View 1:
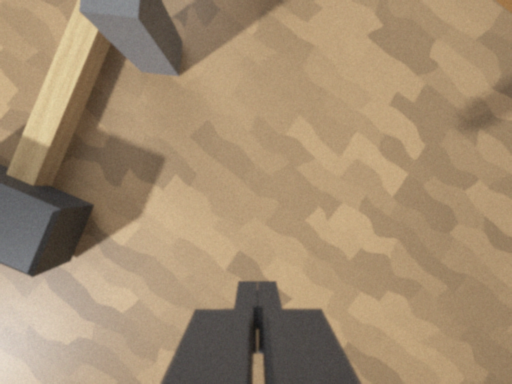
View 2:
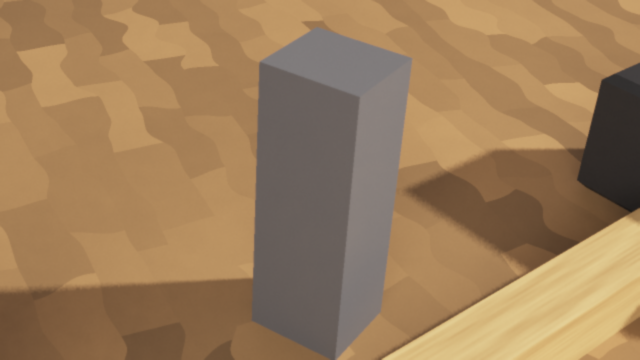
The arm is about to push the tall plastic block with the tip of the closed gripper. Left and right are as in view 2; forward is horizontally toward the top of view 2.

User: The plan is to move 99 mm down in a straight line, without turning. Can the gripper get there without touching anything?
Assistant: Yes.
